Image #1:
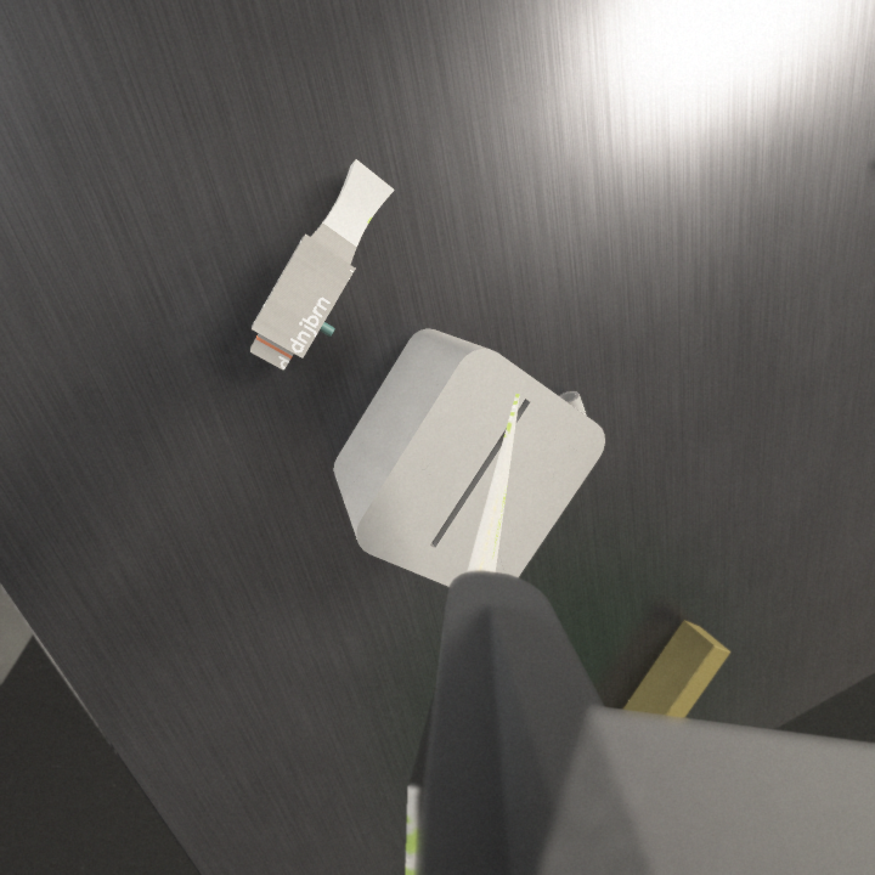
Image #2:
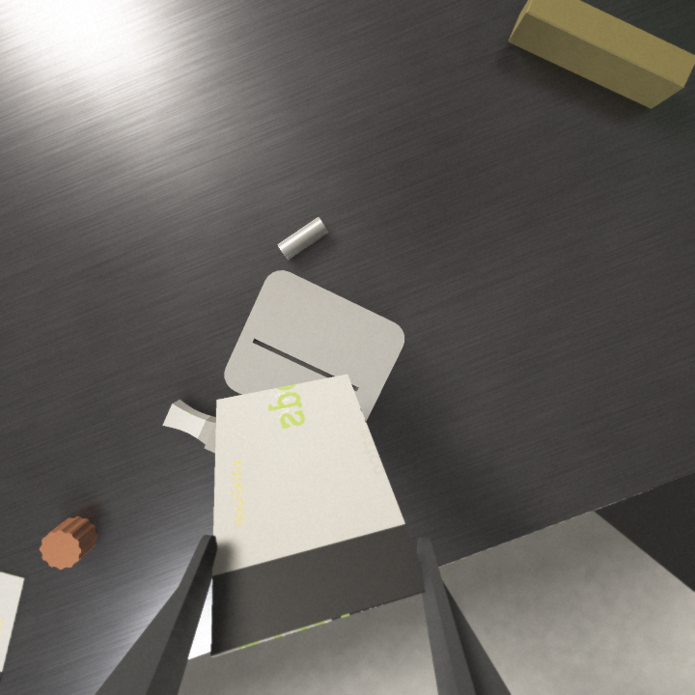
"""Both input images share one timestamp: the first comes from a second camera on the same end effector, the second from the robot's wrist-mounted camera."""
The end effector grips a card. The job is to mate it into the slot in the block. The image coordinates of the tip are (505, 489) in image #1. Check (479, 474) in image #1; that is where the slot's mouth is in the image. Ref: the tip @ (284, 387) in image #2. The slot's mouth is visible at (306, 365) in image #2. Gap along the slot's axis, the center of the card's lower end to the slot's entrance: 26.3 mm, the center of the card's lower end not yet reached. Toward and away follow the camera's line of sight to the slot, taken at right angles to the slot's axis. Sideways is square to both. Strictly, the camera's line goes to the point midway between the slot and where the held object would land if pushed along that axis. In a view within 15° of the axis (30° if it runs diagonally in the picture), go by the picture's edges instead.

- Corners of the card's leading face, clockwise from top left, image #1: (515, 398), (519, 399), (496, 563), (493, 563)
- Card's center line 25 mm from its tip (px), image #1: (490, 552)
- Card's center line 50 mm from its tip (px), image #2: (302, 492)
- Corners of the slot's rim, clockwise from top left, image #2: (254, 338), (358, 387), (356, 391), (252, 342)
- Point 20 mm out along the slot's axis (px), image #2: (301, 371)
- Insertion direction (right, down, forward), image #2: [-0.01, -0.10, 1.00]
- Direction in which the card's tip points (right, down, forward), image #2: [-0.24, -0.58, 0.78]
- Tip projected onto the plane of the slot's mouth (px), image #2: (292, 376)
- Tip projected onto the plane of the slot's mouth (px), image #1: (467, 454)
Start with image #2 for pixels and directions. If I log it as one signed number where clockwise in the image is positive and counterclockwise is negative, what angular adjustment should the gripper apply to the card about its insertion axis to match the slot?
32.0°
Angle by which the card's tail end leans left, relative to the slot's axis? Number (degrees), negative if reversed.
-13.6
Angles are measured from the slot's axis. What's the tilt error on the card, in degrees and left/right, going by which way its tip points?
13.6° left
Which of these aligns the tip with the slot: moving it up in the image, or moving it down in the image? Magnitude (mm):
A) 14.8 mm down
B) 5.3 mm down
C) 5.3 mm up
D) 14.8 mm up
C
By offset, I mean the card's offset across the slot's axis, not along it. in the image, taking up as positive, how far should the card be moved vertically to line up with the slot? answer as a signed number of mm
+5.3 mm
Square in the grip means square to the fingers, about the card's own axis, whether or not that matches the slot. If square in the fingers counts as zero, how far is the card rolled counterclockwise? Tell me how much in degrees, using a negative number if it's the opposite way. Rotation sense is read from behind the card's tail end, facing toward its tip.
3.6
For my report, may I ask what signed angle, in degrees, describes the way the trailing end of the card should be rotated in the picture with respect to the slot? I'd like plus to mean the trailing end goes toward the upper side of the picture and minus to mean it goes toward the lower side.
+30.2°
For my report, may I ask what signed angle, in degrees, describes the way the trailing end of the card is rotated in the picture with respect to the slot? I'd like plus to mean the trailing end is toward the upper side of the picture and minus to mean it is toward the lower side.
-30.2°
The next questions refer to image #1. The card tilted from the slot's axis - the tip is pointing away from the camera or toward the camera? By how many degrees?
Away, 17.2 degrees
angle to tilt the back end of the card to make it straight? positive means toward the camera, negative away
-17.2°
